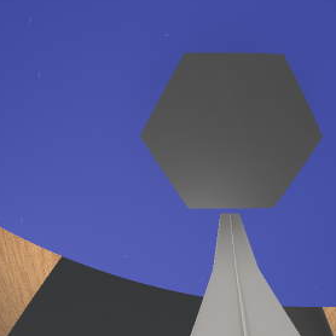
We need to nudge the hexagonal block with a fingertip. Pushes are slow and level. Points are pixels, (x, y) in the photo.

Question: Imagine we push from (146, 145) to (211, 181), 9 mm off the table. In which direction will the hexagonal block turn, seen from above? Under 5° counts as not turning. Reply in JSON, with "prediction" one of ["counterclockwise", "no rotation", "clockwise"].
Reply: {"prediction": "counterclockwise"}
